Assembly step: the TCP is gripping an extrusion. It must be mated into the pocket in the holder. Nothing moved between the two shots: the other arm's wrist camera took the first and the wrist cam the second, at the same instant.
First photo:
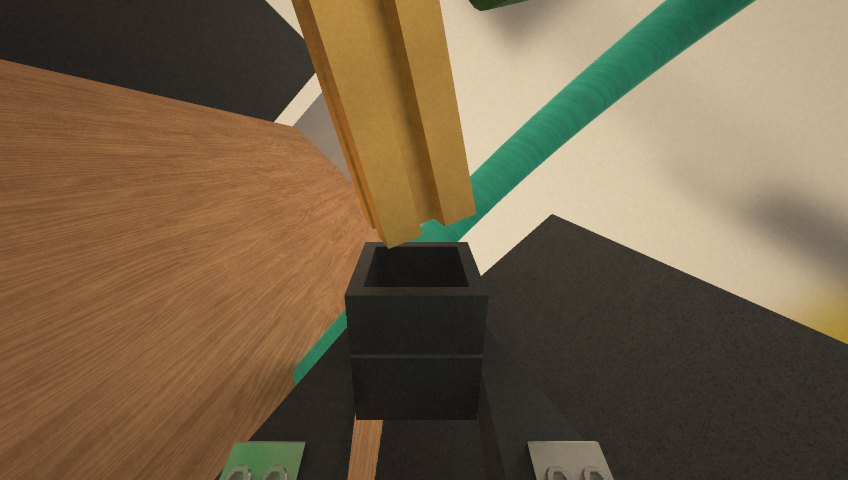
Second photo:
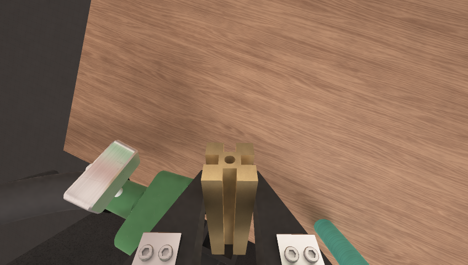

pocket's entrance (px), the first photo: [416, 264]
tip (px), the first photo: [416, 217]
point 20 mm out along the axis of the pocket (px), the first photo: [416, 207]
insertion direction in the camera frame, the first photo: [0.00, 0.93, 0.37]
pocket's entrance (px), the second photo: [222, 235]
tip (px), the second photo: [228, 236]
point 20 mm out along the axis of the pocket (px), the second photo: [221, 232]
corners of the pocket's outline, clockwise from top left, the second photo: [214, 214], [241, 226], [231, 259], [202, 245]
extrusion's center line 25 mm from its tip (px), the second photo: [229, 224]
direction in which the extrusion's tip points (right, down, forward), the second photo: [-0.01, 0.78, 0.63]
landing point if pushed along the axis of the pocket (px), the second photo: [228, 238]
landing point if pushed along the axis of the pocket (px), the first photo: [416, 255]
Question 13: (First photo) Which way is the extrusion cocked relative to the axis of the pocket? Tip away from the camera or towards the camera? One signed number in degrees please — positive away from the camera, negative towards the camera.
5.1
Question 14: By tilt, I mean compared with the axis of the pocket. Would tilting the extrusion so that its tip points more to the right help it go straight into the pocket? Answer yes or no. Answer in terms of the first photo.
no
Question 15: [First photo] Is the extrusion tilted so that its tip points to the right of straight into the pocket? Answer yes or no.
yes
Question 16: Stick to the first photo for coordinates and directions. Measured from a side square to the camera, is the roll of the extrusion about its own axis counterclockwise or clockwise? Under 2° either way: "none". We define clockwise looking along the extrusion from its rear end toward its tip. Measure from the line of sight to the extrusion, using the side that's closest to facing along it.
counterclockwise
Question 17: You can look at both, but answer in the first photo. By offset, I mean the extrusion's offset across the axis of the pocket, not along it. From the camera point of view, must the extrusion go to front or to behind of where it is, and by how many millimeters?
To front, 7 mm
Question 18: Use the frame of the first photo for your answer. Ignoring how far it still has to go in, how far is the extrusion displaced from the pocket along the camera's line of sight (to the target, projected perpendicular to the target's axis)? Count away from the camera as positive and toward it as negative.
+7 mm
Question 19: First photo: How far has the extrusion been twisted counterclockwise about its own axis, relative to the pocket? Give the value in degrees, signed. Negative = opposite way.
21.1
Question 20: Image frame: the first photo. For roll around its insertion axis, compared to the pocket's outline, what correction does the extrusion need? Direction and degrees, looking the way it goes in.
Clockwise 21.1°
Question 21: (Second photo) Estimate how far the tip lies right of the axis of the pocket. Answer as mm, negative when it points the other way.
7
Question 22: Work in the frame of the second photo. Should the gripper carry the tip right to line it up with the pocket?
no
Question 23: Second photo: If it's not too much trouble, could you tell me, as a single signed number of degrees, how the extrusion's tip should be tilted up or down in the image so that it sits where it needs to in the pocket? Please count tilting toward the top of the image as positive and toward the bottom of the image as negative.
+14.6°
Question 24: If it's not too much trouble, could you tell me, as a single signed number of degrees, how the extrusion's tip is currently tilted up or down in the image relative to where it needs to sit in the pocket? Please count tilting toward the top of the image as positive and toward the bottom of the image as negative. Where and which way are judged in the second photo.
-14.6°
